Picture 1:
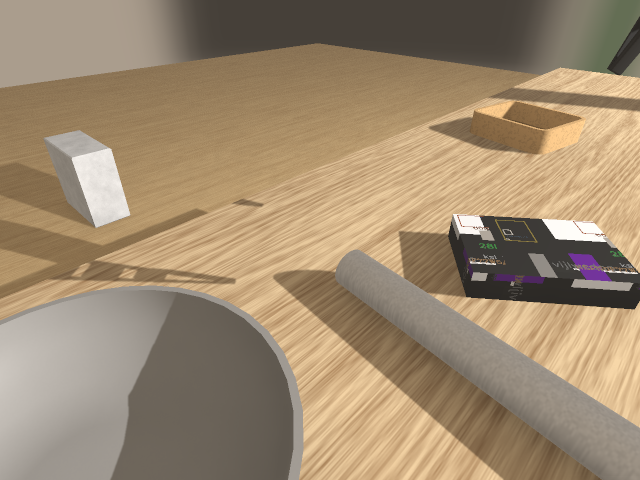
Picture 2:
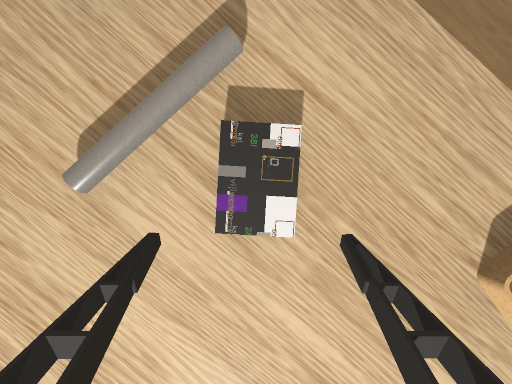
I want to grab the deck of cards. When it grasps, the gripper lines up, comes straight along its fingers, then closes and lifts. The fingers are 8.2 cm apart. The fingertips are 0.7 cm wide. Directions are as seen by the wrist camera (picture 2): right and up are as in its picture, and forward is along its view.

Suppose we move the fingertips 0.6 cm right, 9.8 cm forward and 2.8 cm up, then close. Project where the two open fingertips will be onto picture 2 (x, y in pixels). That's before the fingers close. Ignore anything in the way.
(211, 183) and (309, 184)

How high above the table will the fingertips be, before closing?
1.1 cm

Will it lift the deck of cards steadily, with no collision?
Yes
